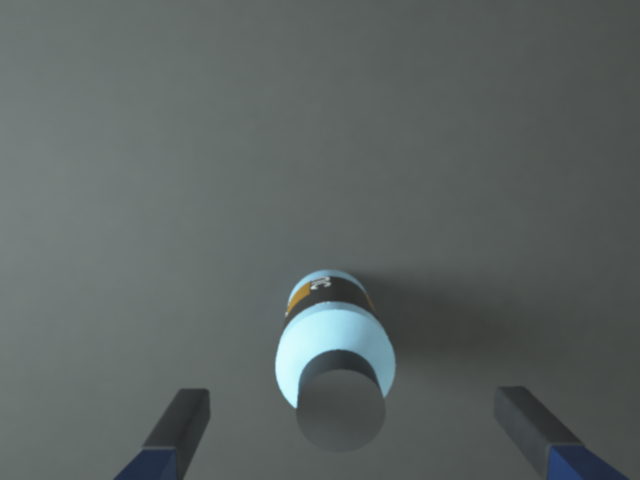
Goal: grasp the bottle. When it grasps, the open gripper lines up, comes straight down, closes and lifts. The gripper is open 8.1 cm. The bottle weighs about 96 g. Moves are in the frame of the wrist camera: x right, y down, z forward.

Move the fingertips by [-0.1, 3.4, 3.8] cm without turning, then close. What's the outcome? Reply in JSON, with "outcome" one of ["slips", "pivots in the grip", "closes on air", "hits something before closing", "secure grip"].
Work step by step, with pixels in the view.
Open fingertips: [236, 449] and [445, 447]
Their height above the table: 7.2 cm
Way in: clear.
Between the pads: nothing. They close 0.8 cm to the side of it.
Answer: {"outcome": "closes on air"}

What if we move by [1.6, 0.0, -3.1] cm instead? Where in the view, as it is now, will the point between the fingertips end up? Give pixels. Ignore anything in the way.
[443, 469]

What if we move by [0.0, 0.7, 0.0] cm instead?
[352, 427]
